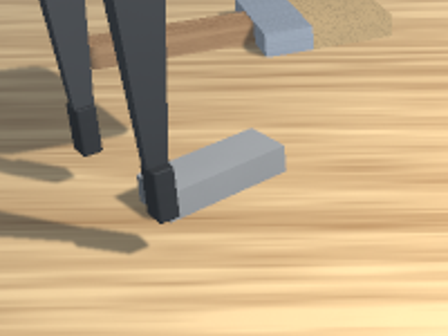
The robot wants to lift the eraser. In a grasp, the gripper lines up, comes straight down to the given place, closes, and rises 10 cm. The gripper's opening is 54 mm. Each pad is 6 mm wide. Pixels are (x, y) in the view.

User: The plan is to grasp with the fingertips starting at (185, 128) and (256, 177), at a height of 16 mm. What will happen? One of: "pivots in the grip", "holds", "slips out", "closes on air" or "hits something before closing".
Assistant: closes on air
